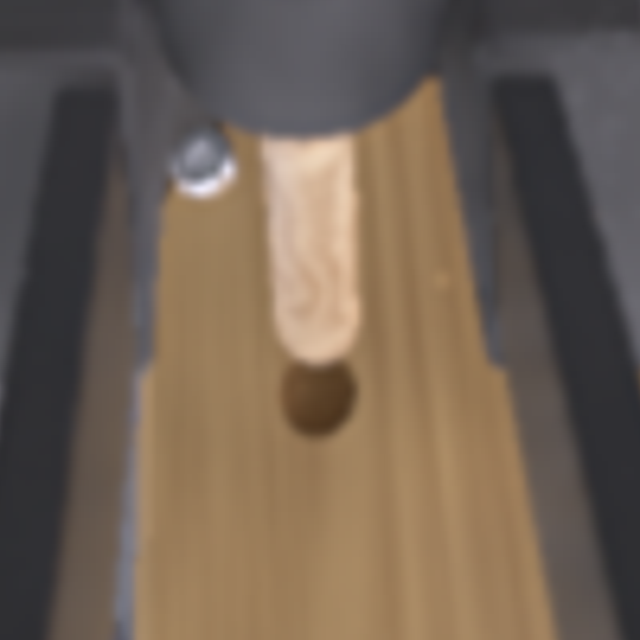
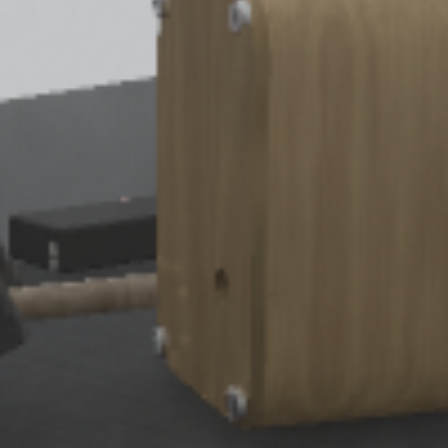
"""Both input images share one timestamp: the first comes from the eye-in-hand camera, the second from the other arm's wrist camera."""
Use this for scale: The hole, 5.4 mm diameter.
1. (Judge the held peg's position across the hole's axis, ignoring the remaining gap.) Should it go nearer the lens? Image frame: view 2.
Yes
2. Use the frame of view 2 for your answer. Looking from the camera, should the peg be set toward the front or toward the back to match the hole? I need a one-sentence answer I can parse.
It should be set toward the front.
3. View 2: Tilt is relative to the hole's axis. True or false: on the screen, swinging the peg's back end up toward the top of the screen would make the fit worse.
False
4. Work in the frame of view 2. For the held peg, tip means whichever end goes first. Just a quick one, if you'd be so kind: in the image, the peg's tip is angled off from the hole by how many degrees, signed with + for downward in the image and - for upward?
-2°
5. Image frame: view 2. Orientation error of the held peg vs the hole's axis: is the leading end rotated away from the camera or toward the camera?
toward
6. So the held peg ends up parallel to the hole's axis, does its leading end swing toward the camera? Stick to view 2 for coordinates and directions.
no
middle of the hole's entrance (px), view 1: (318, 392)
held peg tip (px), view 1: (316, 318)
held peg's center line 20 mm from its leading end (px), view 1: (306, 133)
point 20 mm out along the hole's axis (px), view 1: (230, 263)
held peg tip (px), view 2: (156, 290)
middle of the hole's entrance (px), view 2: (221, 285)
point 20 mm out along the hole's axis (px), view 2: (94, 295)
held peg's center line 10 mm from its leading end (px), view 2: (90, 297)
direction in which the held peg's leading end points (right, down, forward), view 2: [0.99, -0.11, -0.04]
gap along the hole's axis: 9.5 mm
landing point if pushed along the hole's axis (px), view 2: (215, 286)
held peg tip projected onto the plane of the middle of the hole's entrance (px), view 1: (354, 377)
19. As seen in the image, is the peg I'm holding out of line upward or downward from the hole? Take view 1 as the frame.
upward
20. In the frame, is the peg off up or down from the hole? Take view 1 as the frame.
up
